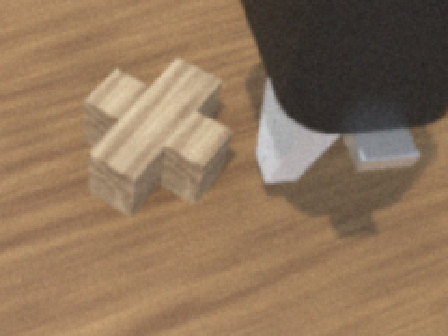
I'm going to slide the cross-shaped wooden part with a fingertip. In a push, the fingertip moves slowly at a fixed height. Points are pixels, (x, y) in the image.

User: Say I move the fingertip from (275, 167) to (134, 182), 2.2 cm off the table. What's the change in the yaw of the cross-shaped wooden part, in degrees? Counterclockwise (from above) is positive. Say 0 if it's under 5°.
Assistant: -39
